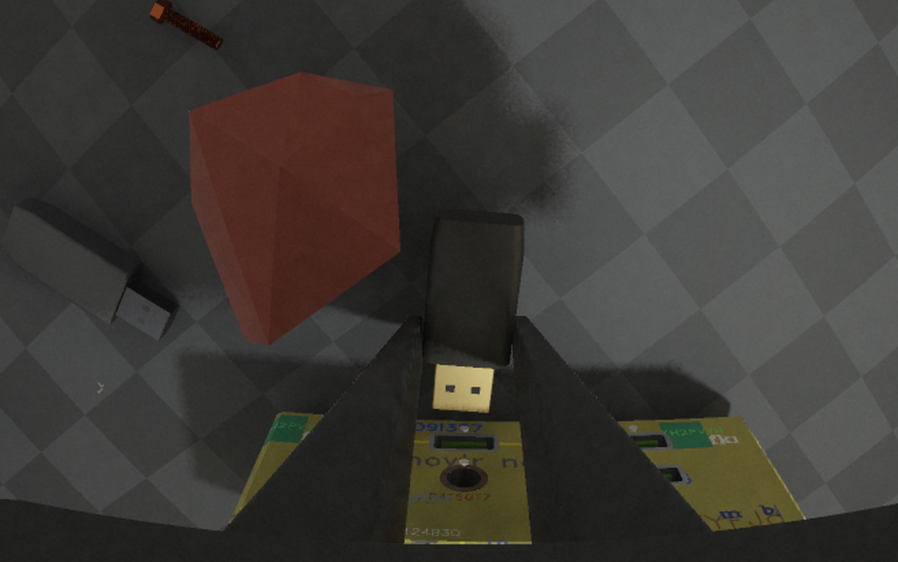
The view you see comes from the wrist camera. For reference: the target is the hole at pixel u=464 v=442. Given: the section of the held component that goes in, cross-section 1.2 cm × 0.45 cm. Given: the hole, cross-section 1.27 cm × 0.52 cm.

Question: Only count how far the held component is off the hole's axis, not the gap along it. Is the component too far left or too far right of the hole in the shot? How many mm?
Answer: Left, 1.0 mm

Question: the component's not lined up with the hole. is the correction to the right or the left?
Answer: to the right

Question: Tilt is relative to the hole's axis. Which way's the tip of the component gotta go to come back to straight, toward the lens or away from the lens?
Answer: Toward

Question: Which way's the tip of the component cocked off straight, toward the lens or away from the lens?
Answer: Away

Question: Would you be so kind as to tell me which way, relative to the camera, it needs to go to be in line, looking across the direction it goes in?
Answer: Toward the camera

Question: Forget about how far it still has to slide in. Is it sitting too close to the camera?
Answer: No

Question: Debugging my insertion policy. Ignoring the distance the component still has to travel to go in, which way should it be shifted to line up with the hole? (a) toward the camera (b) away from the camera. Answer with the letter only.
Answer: a

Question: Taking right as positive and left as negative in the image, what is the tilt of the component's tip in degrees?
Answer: -4°

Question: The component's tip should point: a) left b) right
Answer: b

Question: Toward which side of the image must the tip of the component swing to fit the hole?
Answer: Right
